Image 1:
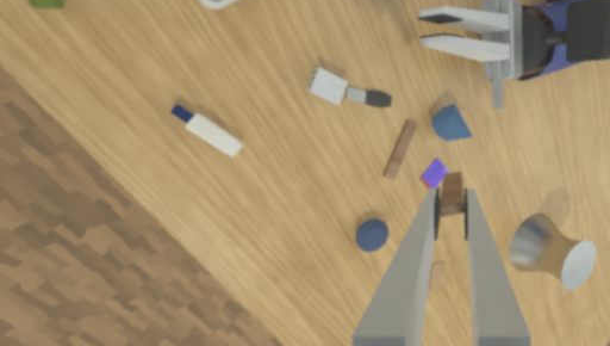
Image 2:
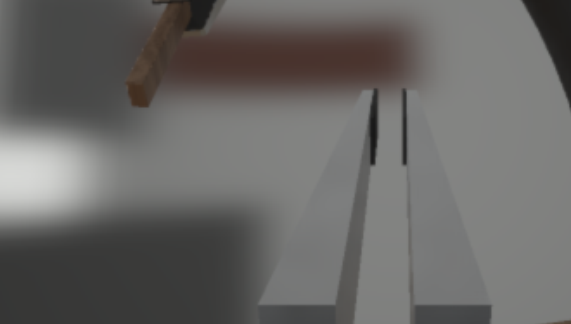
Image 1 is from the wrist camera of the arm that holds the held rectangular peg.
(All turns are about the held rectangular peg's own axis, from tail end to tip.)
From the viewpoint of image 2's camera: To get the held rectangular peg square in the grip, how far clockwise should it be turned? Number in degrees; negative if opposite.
-12

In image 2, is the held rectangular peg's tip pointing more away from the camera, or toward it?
toward

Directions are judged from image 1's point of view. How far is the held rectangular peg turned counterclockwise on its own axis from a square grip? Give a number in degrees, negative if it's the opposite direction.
12
